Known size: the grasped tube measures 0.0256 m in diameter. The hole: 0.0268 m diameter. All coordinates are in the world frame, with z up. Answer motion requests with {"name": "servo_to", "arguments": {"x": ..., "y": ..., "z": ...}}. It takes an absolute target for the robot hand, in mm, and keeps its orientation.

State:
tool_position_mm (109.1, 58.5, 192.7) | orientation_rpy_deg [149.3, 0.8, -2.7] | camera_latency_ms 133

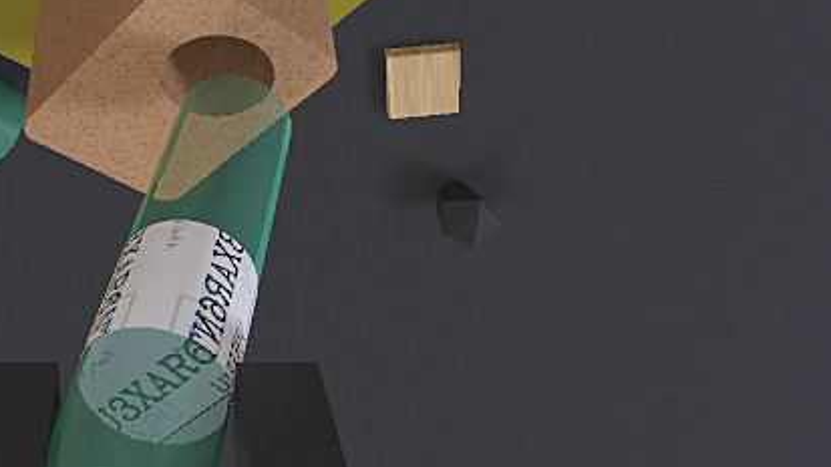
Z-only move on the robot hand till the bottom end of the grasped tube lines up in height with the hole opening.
{"name": "servo_to", "arguments": {"x": 109.1, "y": 58.5, "z": 179.7}}

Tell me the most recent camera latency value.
133 ms
